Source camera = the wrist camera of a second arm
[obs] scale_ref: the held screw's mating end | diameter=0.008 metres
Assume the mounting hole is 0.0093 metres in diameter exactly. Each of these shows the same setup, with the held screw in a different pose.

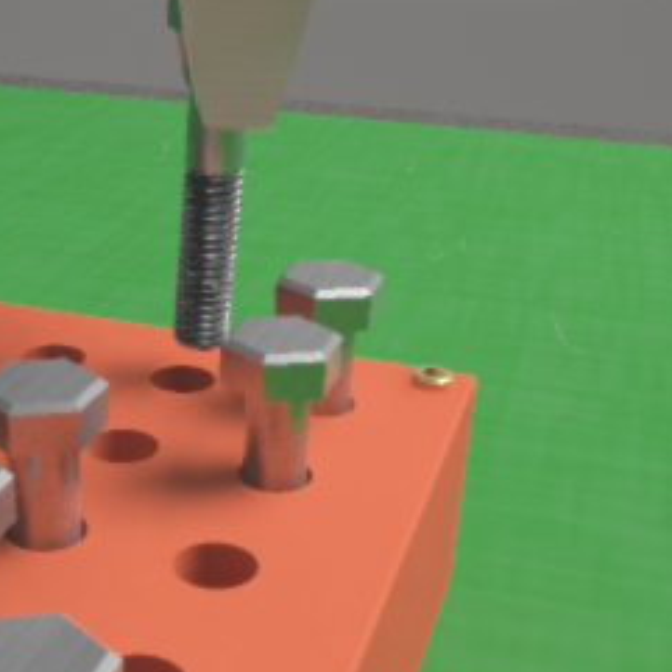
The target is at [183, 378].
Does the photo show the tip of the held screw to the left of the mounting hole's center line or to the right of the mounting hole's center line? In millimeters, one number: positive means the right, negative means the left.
2.3

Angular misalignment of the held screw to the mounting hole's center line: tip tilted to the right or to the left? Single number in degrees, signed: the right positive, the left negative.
-3

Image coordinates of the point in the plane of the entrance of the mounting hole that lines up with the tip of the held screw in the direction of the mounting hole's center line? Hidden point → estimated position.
[199, 372]

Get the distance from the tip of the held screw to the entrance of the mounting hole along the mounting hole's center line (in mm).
5.1 mm

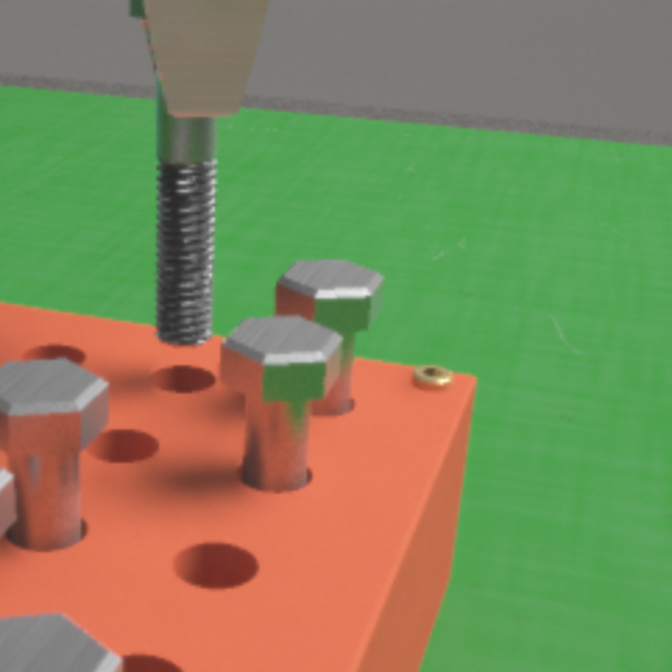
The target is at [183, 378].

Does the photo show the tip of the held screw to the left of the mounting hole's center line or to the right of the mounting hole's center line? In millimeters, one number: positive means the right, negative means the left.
0.0

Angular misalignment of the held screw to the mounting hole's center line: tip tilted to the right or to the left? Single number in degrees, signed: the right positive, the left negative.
0

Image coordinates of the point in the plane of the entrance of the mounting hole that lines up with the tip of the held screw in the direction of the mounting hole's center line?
[183, 378]

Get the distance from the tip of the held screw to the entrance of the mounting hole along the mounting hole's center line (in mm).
6.3 mm

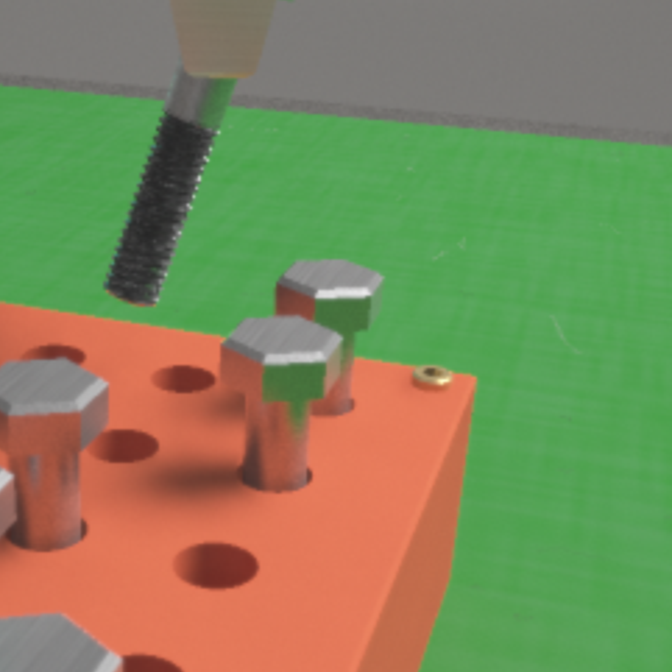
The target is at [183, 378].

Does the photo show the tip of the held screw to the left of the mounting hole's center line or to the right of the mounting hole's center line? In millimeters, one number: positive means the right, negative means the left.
-7.4

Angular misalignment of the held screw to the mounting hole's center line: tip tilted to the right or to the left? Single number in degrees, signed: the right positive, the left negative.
-19

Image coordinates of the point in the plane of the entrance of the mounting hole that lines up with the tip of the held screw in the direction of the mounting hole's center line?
[130, 377]

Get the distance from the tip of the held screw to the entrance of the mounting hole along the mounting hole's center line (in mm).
12.2 mm

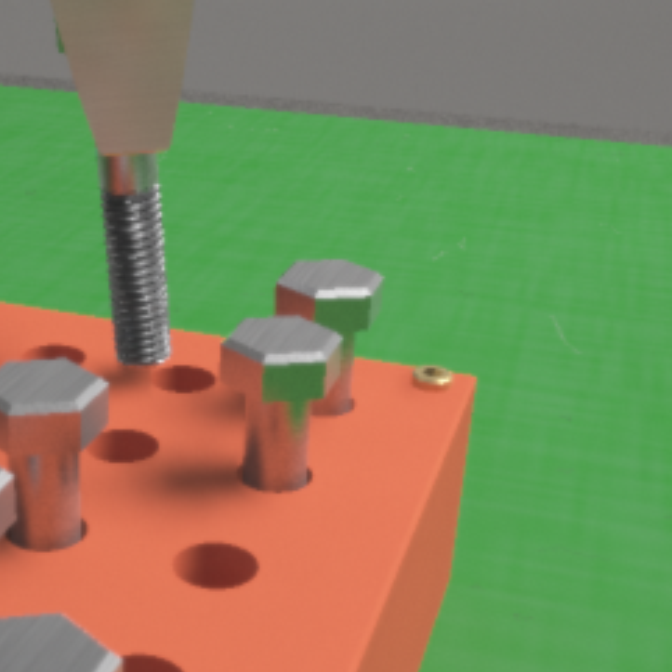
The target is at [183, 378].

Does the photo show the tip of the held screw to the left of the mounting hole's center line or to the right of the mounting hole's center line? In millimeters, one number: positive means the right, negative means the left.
-5.5

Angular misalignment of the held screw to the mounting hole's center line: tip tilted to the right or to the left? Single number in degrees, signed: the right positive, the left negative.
4

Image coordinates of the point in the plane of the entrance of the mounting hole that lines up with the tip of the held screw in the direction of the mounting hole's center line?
[143, 376]

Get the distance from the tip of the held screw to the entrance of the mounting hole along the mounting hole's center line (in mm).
3.2 mm
